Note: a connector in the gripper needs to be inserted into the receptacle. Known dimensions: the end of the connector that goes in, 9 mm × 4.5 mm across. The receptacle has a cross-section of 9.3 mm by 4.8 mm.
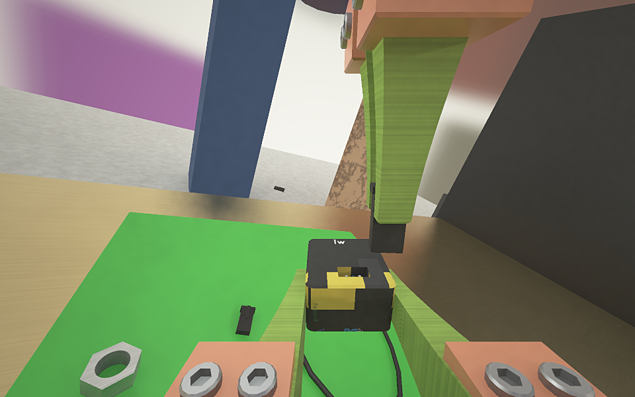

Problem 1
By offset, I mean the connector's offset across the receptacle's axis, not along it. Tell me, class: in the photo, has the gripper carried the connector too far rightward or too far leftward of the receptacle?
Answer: It has carried it too far rightward.

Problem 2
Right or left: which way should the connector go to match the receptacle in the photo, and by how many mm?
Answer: Left, 8.6 mm

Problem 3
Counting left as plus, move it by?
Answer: 8.6 mm

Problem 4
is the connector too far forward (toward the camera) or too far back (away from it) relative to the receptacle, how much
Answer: too far back, 3.5 mm
